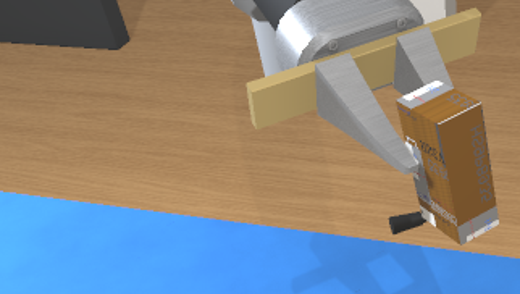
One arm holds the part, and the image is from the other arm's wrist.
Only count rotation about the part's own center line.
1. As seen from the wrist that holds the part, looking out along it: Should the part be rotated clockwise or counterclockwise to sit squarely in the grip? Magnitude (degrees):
5° counterclockwise
